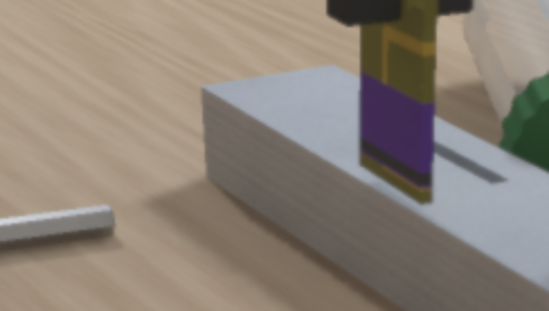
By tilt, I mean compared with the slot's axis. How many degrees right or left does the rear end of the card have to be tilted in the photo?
2° left.

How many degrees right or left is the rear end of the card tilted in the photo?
2° right.

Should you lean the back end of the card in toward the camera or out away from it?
toward

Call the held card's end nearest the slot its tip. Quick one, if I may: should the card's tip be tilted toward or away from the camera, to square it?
Away

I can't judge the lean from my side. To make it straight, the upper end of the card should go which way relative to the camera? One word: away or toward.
toward

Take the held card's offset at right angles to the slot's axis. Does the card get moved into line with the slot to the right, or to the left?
right

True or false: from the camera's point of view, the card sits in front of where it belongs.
True

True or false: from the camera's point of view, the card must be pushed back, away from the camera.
True
